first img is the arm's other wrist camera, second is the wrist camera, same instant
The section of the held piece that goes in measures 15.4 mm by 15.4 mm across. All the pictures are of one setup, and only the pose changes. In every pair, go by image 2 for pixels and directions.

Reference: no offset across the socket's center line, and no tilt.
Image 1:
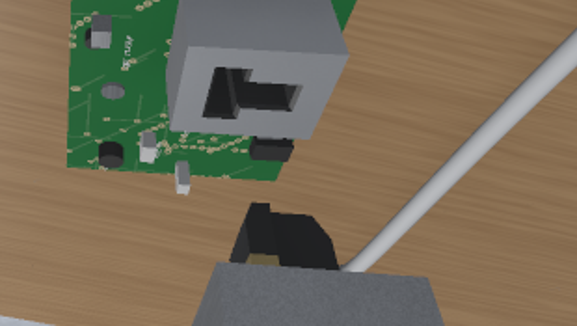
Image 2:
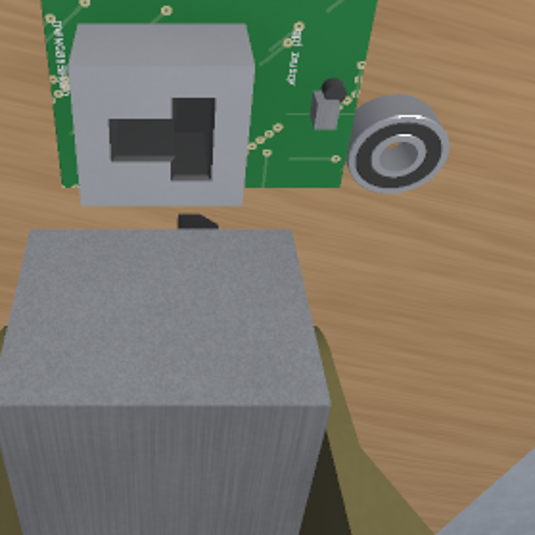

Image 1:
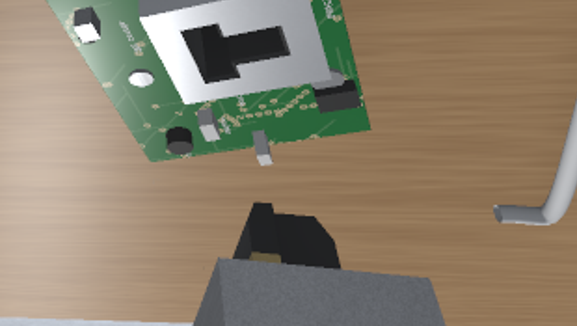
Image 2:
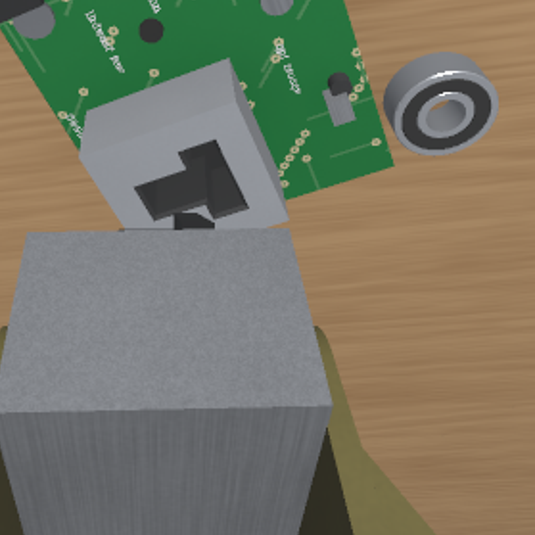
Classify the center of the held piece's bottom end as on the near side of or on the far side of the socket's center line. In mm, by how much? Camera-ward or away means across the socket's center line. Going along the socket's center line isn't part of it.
Near side, 13 mm
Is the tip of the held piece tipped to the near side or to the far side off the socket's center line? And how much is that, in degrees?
Near side, 0.9 degrees
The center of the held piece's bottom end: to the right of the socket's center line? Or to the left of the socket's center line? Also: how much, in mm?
Left, 5 mm
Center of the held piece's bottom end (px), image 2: (157, 240)
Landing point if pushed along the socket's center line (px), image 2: (158, 134)

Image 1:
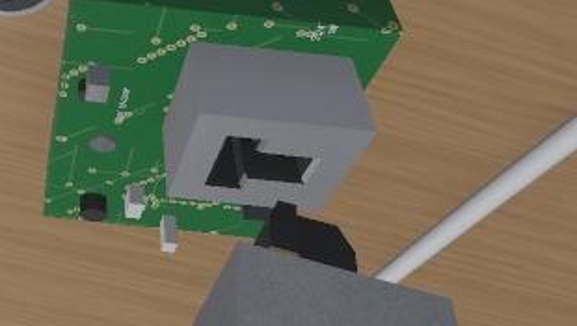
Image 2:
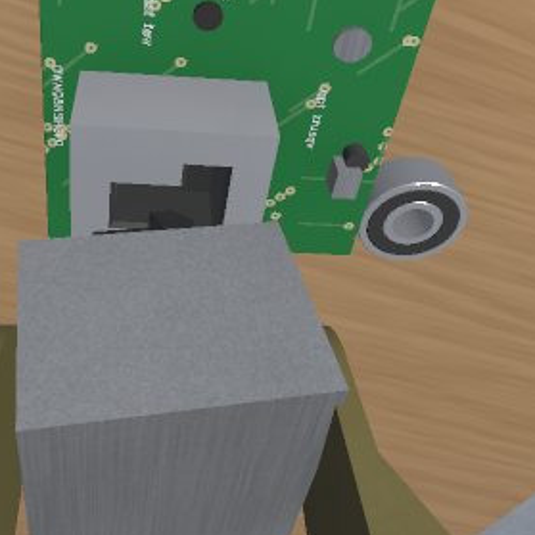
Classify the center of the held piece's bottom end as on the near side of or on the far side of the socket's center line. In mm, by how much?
Near side, 2 mm
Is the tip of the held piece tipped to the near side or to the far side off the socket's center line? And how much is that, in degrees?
Near side, 1.4 degrees
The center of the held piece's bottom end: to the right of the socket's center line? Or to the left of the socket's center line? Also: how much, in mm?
Left, 5 mm
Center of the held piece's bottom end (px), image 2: (131, 240)
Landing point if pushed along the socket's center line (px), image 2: (133, 198)
